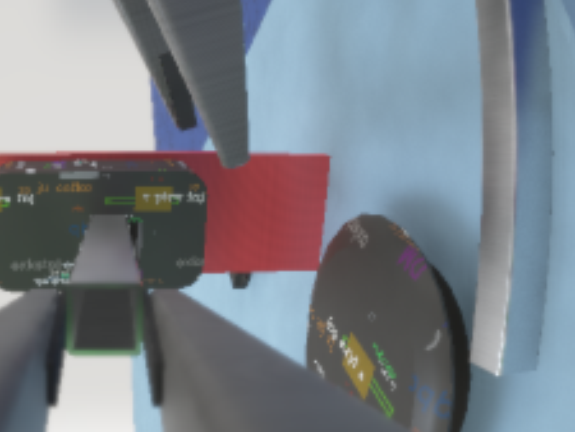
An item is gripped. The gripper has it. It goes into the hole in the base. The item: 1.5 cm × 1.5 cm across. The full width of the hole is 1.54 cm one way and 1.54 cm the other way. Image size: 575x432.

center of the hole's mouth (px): (119, 242)
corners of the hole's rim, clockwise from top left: (101, 224), (138, 224), (137, 258), (101, 259)

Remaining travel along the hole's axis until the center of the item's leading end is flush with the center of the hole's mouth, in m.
Hard to tell from this far: probably 0.0000 to 0.0160 m. A closer look would help.

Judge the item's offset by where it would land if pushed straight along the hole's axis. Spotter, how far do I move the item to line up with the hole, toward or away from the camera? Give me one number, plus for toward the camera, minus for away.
-5.7 mm

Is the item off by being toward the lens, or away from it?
Toward the lens, 5.7 mm.
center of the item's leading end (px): (108, 233)
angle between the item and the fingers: 5 deg
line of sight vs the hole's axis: 19 deg

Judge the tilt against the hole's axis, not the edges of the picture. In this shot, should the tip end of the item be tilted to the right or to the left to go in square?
It should be tilted to the left.

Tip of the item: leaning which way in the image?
Right
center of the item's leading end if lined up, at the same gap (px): (120, 243)

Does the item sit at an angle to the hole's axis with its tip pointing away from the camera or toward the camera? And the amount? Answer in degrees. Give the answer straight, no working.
away, 11 deg
